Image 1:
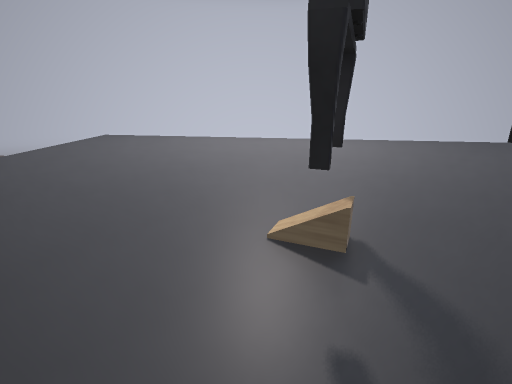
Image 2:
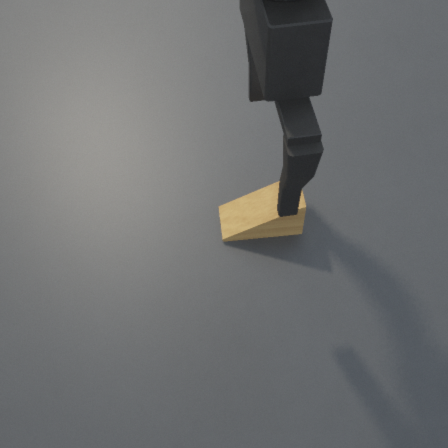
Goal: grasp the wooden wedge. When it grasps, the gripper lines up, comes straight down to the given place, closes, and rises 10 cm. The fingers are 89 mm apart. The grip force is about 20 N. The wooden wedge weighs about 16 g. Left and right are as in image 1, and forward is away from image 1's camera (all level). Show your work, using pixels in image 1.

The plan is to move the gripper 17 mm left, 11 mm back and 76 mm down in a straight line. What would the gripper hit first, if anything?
Path of the gripper's tip: (329, 155) to (300, 259)
Height above the table: 59 mm to -17 mm
After 61 mm, a finger hits the table at (302, 269).
Answer: The table
